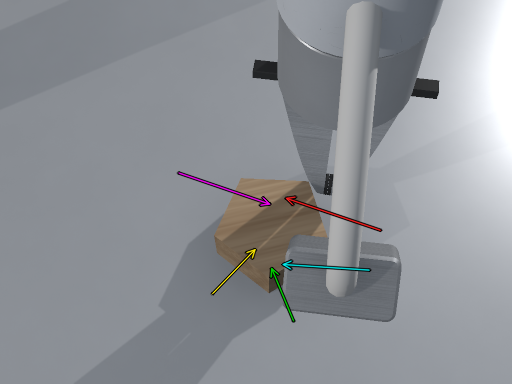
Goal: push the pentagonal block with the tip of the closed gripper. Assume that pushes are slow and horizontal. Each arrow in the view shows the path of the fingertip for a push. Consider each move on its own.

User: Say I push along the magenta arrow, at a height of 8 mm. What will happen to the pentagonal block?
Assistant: It slides, and turns clockwise by about 30° (seen from above).

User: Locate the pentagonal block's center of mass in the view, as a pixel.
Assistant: (272, 230)

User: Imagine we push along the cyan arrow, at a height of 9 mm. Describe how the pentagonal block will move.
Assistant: It slides, and turns clockwise by about 25° (seen from above).

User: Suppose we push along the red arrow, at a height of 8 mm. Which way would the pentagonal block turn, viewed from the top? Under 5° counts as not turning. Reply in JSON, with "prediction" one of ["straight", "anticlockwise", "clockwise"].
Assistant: {"prediction": "anticlockwise"}
